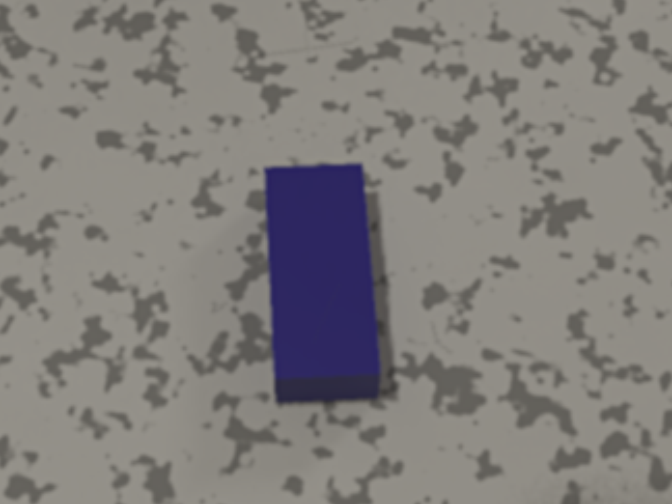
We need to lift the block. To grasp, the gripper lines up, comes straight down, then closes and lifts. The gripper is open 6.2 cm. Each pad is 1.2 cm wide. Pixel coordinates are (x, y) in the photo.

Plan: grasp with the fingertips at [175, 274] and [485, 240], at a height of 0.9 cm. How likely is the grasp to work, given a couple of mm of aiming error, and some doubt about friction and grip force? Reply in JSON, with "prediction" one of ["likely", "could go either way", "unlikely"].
{"prediction": "could go either way"}
